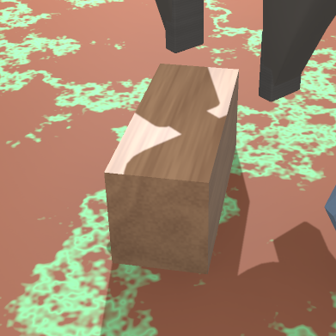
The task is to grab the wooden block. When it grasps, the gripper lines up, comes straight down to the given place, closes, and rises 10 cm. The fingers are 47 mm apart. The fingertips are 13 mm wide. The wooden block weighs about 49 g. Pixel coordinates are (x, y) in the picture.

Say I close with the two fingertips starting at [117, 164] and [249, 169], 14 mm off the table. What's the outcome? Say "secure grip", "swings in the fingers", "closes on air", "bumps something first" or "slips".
secure grip
